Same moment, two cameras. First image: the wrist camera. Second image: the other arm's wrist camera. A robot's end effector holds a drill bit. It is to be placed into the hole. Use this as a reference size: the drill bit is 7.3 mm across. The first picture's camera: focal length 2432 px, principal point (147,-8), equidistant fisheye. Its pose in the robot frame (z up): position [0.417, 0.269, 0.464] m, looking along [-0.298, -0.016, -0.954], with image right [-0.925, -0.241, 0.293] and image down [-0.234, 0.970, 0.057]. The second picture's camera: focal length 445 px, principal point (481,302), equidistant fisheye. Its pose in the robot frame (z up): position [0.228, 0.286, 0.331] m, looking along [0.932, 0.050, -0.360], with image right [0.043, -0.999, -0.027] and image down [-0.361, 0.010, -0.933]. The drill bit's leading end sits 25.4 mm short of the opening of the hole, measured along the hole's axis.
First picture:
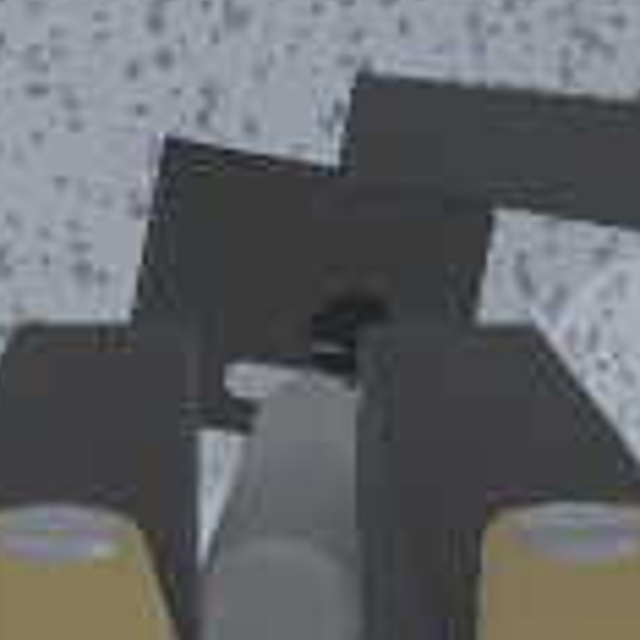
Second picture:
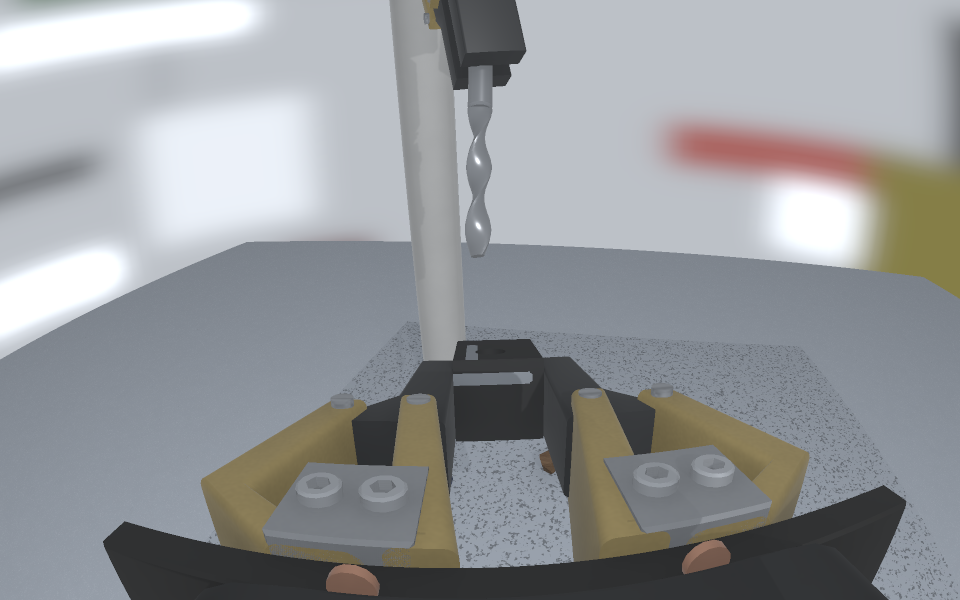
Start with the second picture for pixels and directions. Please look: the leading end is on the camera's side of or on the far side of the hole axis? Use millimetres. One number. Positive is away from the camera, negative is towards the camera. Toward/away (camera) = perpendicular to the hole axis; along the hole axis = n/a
+6

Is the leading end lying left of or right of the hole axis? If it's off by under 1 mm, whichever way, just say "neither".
Left

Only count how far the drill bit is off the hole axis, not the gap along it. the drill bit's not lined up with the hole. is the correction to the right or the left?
to the right

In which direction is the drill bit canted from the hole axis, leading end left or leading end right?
Left

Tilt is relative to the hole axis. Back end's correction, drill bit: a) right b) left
b

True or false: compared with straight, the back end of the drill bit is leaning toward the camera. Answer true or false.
false

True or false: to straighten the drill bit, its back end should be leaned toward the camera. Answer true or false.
true
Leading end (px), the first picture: (309,411)
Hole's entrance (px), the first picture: (354,340)
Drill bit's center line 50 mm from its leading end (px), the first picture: (292,515)
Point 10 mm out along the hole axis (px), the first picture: (367,358)
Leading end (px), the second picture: (477,256)
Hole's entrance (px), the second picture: (490,351)
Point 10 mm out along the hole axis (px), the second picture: (489,314)
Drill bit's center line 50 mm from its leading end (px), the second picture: (480,92)
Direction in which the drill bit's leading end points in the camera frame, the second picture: [-0.01, 1.00, -0.03]
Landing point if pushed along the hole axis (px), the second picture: (480,347)
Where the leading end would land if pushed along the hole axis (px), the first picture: (281,359)
